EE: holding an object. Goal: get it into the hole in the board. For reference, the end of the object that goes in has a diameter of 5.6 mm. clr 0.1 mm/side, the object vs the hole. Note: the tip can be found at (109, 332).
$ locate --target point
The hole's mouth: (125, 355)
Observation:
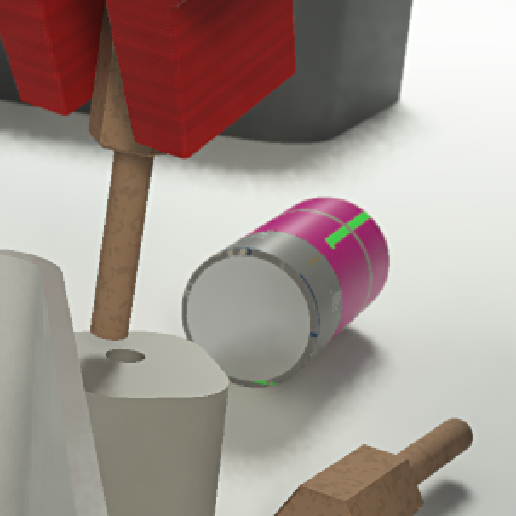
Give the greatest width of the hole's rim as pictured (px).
40 px
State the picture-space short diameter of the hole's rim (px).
14 px
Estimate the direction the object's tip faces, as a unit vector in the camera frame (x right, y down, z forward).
[-0.11, 0.93, 0.35]
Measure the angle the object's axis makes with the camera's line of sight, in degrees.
68°
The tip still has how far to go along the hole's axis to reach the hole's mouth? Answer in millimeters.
3.0 mm
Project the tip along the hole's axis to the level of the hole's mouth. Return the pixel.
(107, 352)
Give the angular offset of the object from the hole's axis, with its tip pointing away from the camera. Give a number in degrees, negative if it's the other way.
+3
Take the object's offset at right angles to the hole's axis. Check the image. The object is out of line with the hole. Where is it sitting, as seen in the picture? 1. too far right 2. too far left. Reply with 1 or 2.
2
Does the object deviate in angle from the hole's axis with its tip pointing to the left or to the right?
Left
